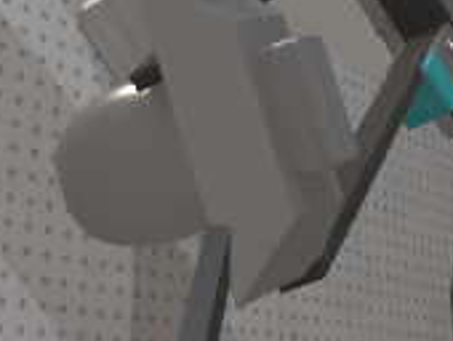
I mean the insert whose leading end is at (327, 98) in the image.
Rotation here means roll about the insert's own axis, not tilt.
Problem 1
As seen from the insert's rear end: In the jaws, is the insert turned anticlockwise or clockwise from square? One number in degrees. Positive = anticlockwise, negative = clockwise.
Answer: 23
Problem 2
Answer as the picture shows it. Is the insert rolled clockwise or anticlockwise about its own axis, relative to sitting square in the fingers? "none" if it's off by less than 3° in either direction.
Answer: clockwise
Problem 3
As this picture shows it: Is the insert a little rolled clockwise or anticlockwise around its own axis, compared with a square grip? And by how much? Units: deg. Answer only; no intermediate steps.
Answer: clockwise, 23°
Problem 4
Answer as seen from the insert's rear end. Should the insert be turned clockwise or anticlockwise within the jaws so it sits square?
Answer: clockwise
